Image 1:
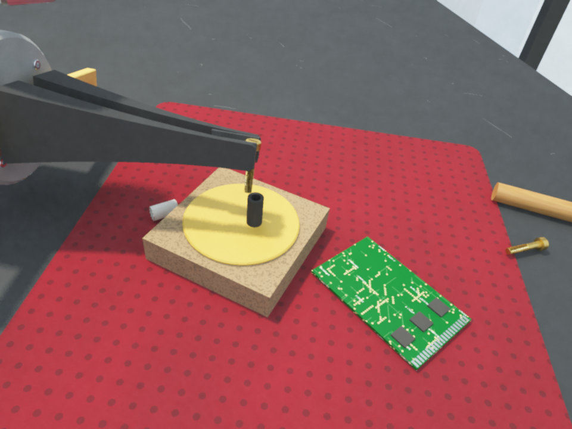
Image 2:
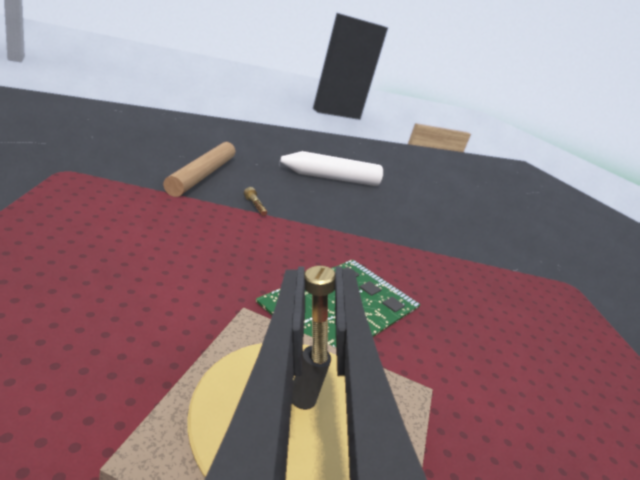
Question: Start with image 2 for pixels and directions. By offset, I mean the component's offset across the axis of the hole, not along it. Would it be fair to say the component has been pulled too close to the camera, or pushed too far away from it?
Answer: pulled

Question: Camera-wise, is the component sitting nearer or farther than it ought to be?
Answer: nearer

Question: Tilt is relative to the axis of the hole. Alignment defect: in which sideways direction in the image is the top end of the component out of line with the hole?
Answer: Left

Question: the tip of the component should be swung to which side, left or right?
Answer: left

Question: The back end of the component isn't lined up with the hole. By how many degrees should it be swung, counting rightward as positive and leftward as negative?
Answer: +15°
